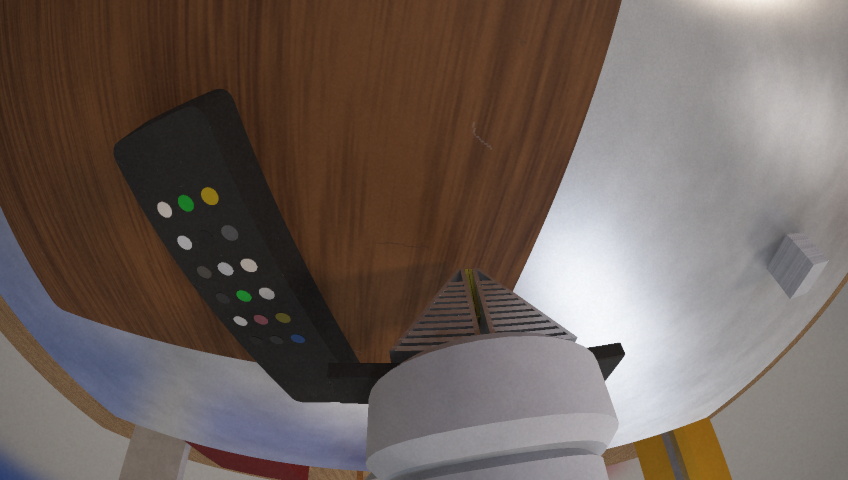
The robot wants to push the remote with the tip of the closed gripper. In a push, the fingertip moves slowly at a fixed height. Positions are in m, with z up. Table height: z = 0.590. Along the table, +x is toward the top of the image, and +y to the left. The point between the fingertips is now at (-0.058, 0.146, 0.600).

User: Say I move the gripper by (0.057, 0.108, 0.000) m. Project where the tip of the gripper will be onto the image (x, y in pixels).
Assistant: (181, 173)

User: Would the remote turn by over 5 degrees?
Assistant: Yes

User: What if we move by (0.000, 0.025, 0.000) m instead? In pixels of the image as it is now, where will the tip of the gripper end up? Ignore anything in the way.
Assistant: (407, 283)

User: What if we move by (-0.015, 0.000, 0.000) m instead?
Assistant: (463, 304)
